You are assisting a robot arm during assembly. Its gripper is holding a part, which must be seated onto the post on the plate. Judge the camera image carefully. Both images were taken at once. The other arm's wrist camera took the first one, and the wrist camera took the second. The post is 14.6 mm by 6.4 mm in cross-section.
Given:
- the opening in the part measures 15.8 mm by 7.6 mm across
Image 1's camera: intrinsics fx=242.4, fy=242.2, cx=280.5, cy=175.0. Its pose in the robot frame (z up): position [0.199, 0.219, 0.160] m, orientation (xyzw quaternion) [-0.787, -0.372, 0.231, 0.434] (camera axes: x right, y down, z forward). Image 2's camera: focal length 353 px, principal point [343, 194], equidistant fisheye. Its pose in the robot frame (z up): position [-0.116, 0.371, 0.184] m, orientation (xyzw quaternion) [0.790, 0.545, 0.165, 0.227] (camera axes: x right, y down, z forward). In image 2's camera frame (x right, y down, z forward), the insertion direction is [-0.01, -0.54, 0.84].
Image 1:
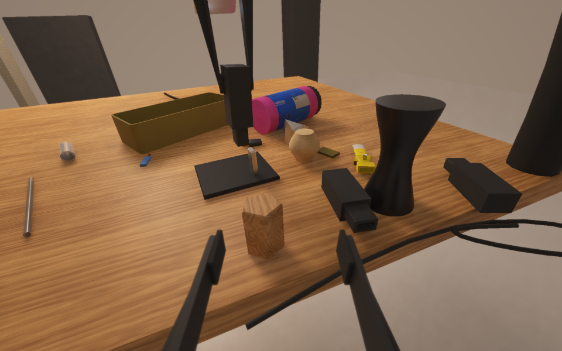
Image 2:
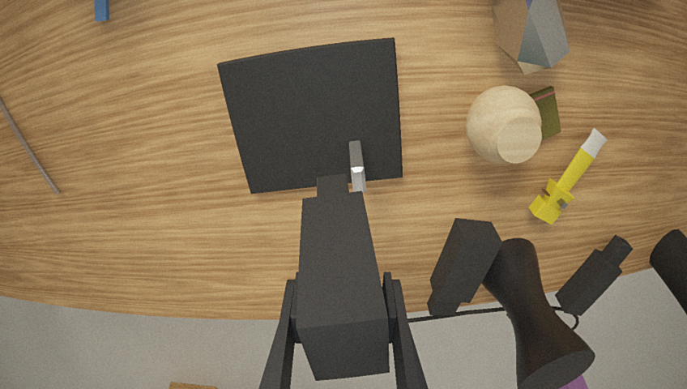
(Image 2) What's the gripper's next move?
Swing the part's back end 3 degrees left, pivoting on its leading end. Shift the part 11.5 mm right. Then guide it straight on.
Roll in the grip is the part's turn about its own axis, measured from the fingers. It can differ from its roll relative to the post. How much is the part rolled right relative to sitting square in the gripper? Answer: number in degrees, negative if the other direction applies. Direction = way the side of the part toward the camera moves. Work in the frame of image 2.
-6
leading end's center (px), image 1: [241, 142]
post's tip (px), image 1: [251, 149]
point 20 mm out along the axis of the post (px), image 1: [249, 133]
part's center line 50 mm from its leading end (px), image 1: [237, 98]
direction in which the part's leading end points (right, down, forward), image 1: [0.00, 0.87, 0.49]
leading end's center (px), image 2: [334, 195]
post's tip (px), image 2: [358, 182]
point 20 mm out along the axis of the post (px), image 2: [361, 206]
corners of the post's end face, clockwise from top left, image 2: [353, 171], [361, 170], [364, 192], [355, 193]
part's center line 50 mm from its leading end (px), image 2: [340, 274]
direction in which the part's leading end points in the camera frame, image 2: [-0.06, -0.53, 0.85]
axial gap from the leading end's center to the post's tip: 10.4 mm
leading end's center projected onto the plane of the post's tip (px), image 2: [334, 183]
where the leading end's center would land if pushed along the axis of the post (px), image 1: [242, 150]
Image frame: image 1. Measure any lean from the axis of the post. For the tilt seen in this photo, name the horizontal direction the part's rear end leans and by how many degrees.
Right, 3°
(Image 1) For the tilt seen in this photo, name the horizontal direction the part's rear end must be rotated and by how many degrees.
Left, 3°
